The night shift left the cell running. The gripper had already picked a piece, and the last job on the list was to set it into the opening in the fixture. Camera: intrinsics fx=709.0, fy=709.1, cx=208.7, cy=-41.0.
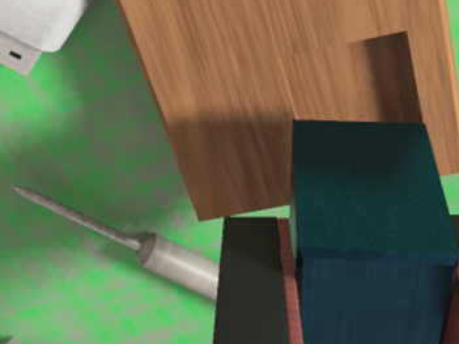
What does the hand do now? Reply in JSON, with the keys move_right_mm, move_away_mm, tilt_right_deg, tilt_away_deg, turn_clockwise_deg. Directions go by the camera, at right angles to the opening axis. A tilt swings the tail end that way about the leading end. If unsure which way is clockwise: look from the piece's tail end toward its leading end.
{"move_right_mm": 4.0, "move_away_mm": -6.6, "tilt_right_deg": 4, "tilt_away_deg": -1, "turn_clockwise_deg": -14}

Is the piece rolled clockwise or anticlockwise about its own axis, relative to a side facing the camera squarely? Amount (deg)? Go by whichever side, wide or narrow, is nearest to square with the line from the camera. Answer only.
9° clockwise
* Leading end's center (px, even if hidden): (351, 183)
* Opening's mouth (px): (357, 113)
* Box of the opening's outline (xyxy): [278, 30, 430, 186]
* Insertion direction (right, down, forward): [0.02, -0.44, 0.90]
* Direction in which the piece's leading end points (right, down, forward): [0.08, -0.48, 0.87]
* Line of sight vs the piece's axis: 46°
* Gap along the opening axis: 10.4 mm
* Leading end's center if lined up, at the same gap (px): (367, 151)
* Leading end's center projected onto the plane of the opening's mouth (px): (343, 143)
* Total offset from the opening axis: 7.7 mm
